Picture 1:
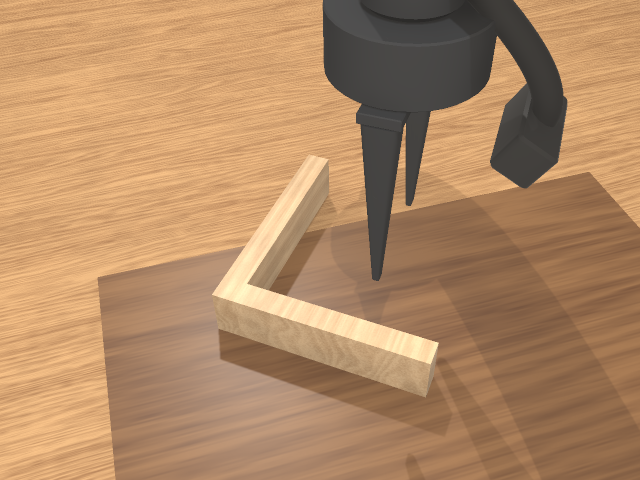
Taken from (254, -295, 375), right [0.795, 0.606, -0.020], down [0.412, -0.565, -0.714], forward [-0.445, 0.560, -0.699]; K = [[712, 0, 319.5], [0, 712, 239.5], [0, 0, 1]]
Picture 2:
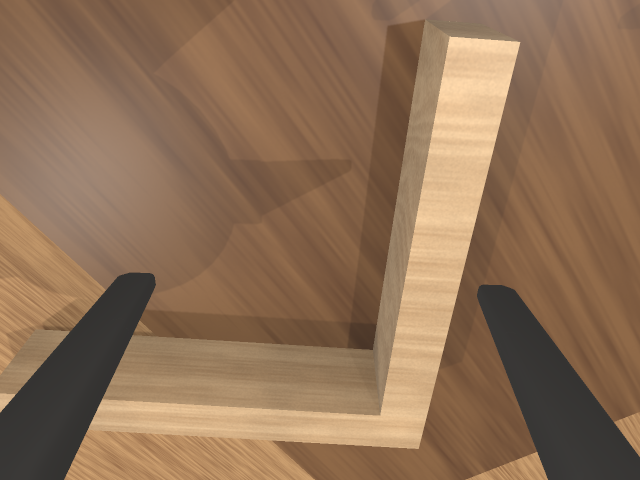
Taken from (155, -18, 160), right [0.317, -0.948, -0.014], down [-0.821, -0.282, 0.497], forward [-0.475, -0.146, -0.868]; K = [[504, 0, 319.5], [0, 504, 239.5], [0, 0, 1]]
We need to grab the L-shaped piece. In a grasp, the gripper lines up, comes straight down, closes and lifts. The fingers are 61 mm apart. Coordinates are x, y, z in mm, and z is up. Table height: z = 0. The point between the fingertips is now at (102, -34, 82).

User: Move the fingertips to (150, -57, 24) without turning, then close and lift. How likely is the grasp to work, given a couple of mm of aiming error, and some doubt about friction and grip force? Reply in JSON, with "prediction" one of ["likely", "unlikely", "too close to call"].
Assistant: {"prediction": "too close to call"}

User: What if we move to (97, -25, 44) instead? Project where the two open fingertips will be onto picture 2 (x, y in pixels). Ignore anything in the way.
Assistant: (161, 201) and (399, 209)

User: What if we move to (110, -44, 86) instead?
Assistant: (212, 273) and (554, 285)
